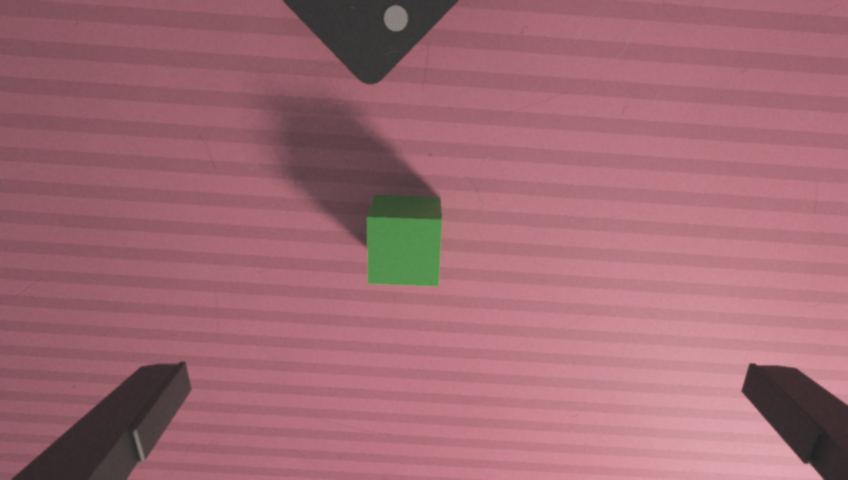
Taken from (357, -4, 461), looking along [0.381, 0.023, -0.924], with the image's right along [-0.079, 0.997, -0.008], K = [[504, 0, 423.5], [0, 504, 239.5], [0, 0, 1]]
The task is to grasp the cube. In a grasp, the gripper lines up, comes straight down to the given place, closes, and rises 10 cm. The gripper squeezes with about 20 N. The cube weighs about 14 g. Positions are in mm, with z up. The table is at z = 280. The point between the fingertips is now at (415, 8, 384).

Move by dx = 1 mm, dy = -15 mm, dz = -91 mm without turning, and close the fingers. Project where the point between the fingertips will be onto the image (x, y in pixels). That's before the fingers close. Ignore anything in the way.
(406, 213)

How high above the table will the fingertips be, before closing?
12 mm

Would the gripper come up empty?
No
